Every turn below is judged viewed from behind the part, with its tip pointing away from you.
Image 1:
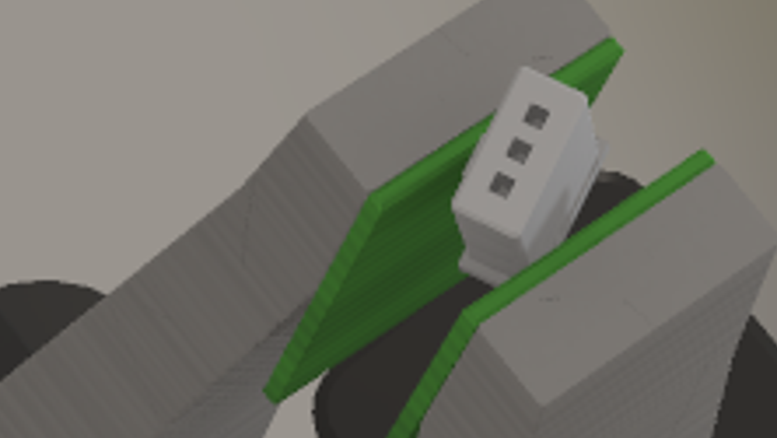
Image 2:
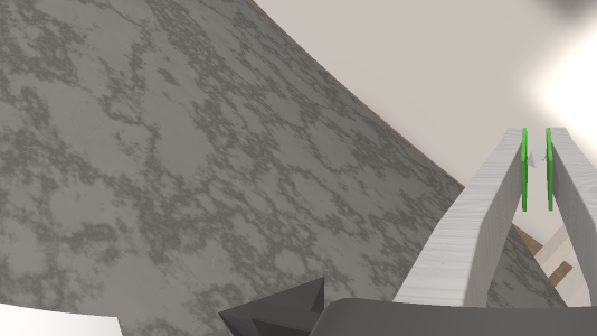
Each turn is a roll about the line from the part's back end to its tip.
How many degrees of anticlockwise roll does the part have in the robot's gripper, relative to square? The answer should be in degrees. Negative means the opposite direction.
-25
